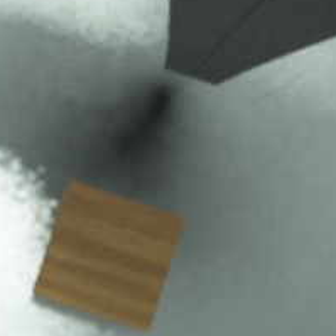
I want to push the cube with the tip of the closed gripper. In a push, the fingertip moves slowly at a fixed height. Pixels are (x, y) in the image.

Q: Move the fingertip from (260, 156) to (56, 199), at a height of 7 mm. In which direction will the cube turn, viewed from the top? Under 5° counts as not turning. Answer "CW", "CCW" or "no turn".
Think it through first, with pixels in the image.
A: In the image, it goes mostly left.
The center of mass is at (104, 257).
The push's line passes above the center of mass.
Pushing left, above the center of mass, turns it counterclockwise.
Answer: CCW
